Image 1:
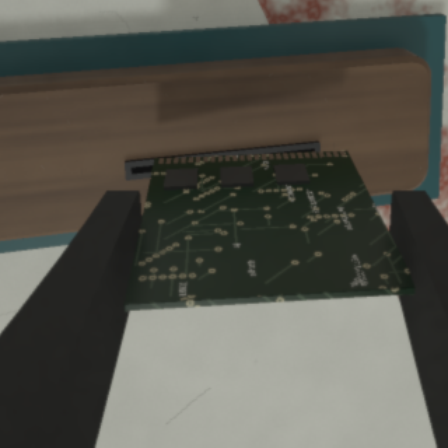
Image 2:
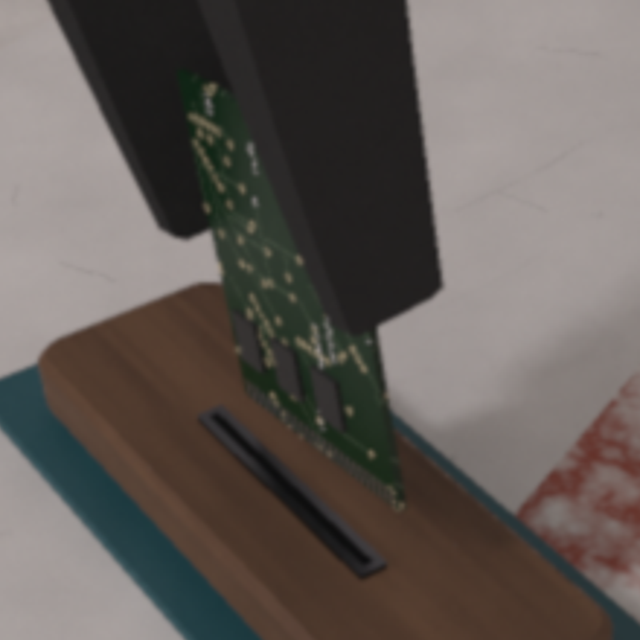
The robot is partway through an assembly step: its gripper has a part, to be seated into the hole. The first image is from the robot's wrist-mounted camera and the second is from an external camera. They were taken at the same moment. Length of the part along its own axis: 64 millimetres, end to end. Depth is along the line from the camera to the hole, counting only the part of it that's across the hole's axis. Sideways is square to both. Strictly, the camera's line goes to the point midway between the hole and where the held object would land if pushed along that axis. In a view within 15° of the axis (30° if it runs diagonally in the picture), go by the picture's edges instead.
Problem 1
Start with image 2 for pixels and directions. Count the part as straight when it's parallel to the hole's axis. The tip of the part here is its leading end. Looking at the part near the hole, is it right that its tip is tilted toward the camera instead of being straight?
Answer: Yes

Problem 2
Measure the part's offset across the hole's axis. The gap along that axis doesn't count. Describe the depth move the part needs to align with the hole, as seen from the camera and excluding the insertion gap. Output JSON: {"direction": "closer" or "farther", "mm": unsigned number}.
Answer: {"direction": "farther", "mm": 3.2}

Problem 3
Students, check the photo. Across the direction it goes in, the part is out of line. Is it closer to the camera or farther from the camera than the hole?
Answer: Closer

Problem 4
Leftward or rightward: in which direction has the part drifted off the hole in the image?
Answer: Rightward

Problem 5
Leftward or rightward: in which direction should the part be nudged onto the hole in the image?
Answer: Leftward

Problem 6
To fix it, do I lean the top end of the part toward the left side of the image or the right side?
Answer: Right side
